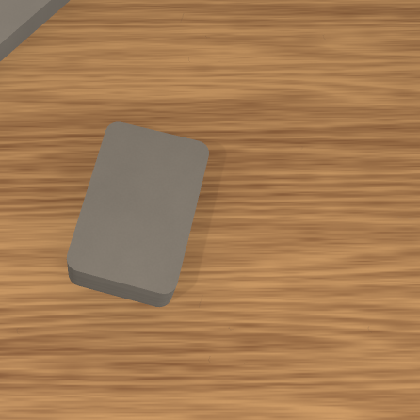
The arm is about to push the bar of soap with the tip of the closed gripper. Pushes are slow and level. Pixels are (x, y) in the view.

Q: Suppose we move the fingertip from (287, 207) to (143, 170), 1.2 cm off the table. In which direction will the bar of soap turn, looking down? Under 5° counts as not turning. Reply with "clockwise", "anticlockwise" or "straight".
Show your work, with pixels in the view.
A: In the view, it goes mostly left.
The center of mass is at (138, 213).
The push's line passes above the center of mass.
Pushing left, above the center of mass, turns it counterclockwise.
Answer: anticlockwise
